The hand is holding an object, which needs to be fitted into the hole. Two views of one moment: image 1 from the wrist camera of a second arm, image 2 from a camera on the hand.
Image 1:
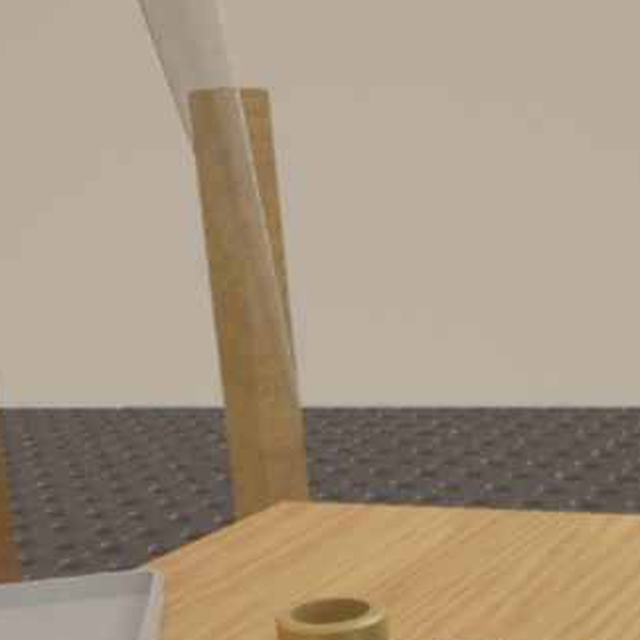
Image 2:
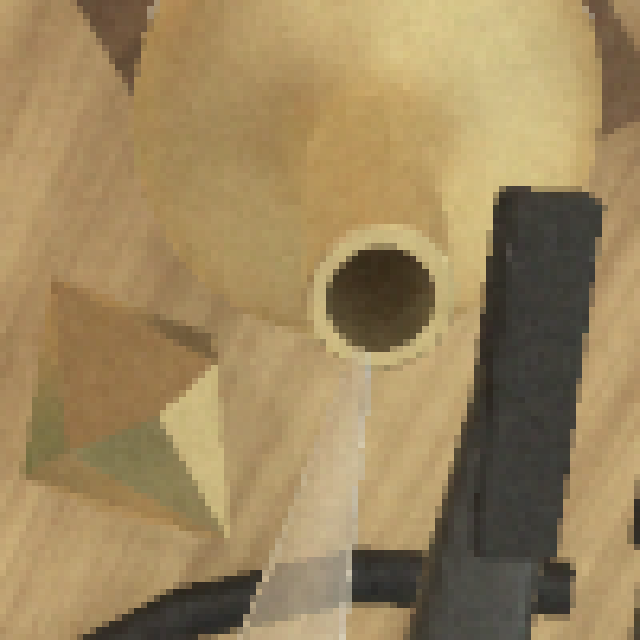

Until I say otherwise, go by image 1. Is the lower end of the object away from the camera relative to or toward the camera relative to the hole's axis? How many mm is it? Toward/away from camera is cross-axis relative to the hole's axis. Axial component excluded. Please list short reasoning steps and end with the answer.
Image 1: tip at (293, 407), hole at (330, 611)
Image 2: tip at (361, 358), hole at (380, 299)
Let g be the gap along the axis, d the offset away from image 1's camera, and s the offset to the right in image 1
s ≈ -1.6 mm
In image 1 it looks 20.3 mm out along the axis: 0.95 g + 0.3 d = 20.3
In image 2 it looks 3.8 mm out along the axis: 0.28 g - 0.96 d = 3.8
Solving: g = 20.7 mm, d = 2.1 mm
Answer: Away, 2.1 mm
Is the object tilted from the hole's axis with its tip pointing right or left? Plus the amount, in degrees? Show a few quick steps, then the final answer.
Tip at (293, 407)
30 mm back along its center line: (207, 98)
If it were straight, that would be at (260, 87)
The difference has a component of 52.1 px left
At about 11.09 px/mm, that's 52.1 / 11.09 = 4.7 mm
Its back end leans asin(4.7 / 30) = 9° that way, so its tip points right
Answer: Right, 9 degrees
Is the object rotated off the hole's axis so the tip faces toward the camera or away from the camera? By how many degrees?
Away, 12 degrees
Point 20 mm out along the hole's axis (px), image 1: (311, 415)
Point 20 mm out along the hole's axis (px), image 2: (387, 380)
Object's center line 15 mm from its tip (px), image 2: (332, 474)
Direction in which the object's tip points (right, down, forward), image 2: [0.26, -0.63, 0.73]
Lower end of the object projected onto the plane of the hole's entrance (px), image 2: (355, 276)
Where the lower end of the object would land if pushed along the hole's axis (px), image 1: (314, 606)
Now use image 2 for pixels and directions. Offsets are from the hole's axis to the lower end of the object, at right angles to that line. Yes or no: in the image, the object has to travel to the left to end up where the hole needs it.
No
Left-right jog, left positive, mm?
-1.7 mm
